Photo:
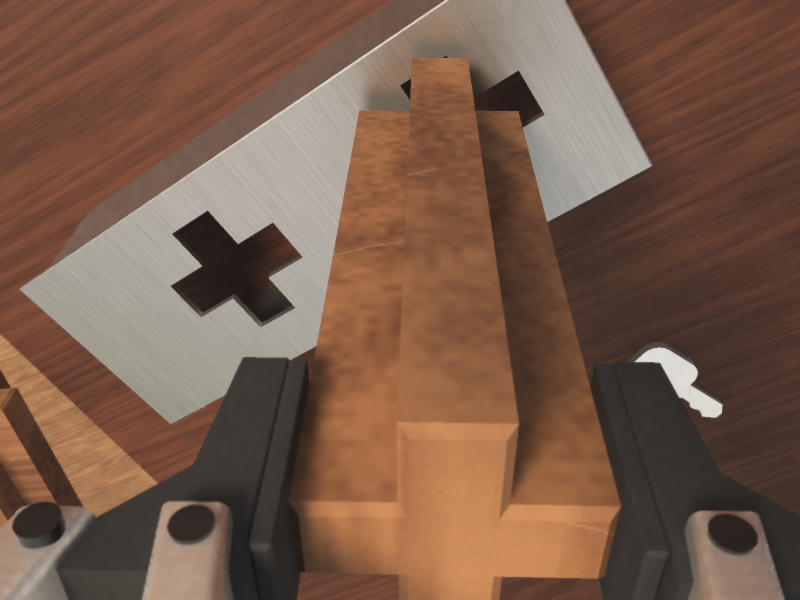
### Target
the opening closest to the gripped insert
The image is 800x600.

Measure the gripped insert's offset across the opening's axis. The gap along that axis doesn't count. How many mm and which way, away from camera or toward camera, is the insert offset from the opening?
3 mm toward the camera.

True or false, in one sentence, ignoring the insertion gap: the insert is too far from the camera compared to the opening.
False, it is not too far from the camera.

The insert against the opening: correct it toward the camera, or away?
away

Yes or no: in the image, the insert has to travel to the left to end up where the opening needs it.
No

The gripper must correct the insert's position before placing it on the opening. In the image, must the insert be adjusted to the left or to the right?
To the right

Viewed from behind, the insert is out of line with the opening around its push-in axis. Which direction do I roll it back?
Counterclockwise
